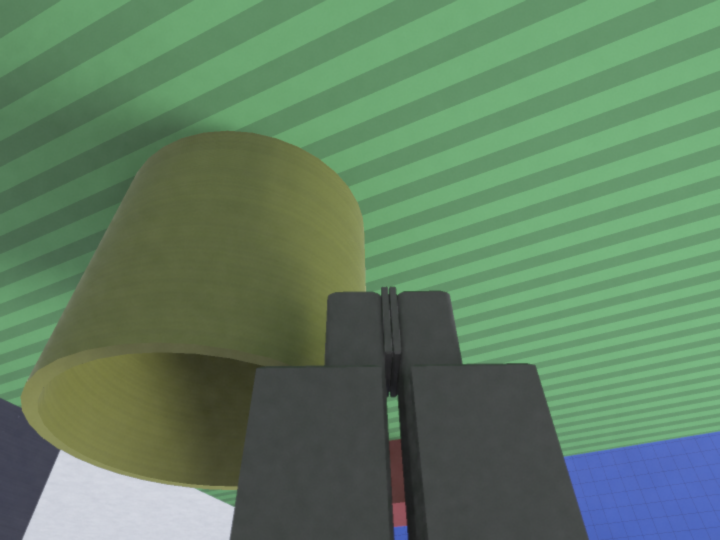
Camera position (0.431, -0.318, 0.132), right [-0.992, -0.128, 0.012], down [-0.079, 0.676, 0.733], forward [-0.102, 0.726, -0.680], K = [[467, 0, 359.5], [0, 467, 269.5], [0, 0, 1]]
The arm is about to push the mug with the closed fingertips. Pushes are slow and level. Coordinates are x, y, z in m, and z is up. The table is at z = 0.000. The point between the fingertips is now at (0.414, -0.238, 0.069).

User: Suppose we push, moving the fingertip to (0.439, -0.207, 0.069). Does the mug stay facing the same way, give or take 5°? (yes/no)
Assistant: yes

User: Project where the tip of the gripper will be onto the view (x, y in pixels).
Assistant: (274, 377)

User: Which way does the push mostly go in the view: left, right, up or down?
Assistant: left

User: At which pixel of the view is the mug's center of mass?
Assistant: (246, 308)

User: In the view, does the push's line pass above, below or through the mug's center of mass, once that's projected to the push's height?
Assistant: Through it

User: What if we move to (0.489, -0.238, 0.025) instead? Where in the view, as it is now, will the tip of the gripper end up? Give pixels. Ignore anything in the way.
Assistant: (103, 161)

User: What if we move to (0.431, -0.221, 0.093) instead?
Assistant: (299, 451)

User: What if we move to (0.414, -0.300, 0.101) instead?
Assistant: (544, 159)

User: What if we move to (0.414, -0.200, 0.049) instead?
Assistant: (362, 338)

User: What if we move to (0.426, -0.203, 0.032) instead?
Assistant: (327, 287)

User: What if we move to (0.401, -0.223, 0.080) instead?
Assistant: (434, 395)

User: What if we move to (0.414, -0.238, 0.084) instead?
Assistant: (390, 372)

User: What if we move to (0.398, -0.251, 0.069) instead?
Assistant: (479, 280)
